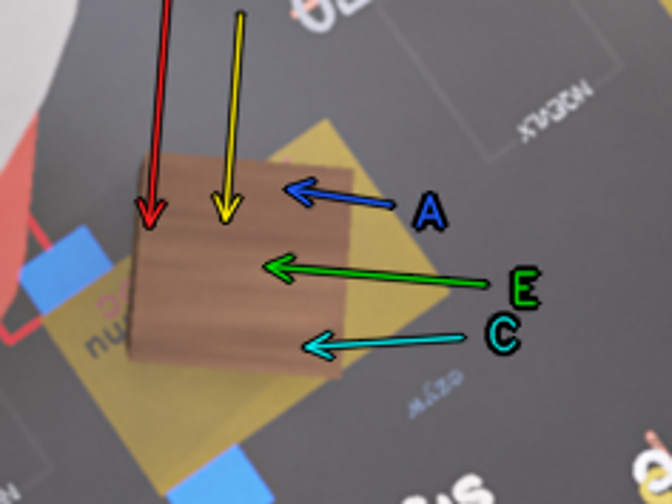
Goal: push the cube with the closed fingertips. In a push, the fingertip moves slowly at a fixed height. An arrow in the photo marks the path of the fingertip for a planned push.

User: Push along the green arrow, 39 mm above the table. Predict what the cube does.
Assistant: It slides along with almost no turn.
